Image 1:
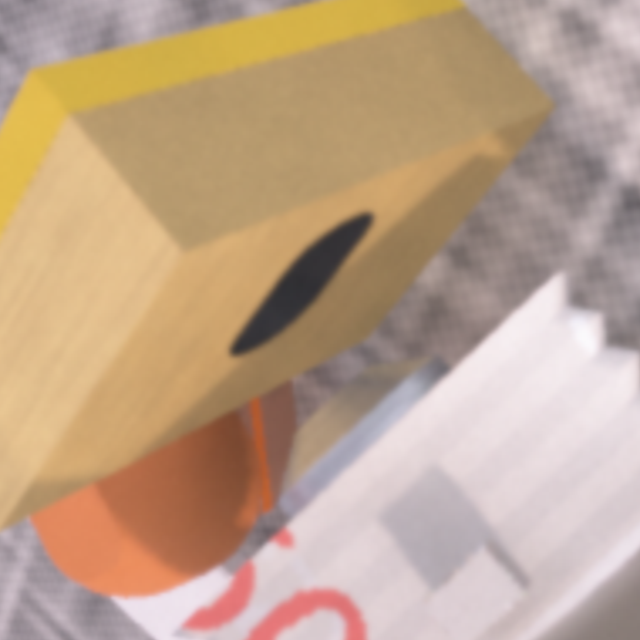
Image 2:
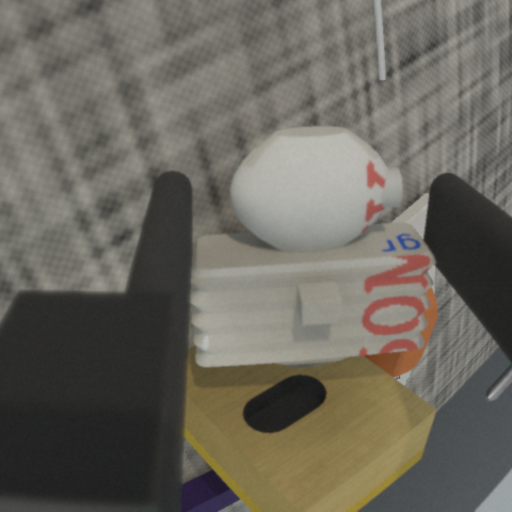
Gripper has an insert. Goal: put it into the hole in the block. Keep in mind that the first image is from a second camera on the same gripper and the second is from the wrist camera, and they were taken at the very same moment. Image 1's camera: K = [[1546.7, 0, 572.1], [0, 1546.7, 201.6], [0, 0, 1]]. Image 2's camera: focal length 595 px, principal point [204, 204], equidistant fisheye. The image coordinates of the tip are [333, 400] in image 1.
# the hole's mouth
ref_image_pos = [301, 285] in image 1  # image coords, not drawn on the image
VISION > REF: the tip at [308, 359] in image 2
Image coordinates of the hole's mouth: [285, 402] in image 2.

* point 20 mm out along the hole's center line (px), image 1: [424, 432]
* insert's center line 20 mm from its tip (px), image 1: [461, 542]
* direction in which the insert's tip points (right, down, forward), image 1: [-0.68, -0.73, 0.10]
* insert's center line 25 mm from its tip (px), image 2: [311, 272]
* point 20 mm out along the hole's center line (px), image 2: [288, 345]
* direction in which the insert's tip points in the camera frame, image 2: [0.07, 0.91, 0.41]
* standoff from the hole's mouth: 10.4 mm
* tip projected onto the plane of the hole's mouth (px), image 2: [306, 388]
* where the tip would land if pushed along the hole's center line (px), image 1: [272, 326]
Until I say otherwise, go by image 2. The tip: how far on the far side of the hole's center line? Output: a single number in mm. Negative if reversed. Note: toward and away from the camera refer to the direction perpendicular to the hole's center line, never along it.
+5.3
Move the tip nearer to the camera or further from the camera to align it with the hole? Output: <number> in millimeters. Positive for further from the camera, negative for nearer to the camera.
-5.3
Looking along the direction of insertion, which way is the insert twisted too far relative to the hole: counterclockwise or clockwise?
clockwise
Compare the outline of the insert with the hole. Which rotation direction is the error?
Clockwise
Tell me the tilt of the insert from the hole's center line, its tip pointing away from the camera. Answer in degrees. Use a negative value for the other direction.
-5
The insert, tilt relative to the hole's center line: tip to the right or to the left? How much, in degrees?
right, 2°
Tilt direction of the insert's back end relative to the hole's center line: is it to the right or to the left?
left
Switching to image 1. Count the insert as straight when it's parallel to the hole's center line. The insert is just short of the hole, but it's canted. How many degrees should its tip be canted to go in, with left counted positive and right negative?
-2°
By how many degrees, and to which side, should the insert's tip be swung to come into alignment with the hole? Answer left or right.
2 degrees, right
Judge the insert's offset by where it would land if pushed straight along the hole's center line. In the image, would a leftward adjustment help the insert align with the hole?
No
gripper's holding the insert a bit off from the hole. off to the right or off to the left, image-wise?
to the left
